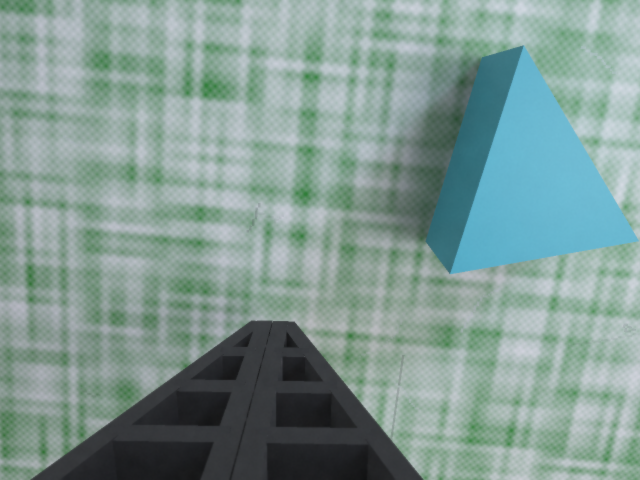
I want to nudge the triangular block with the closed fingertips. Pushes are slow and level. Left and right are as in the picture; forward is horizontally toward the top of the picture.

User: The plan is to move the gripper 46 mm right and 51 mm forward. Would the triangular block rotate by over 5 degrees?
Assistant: Yes.
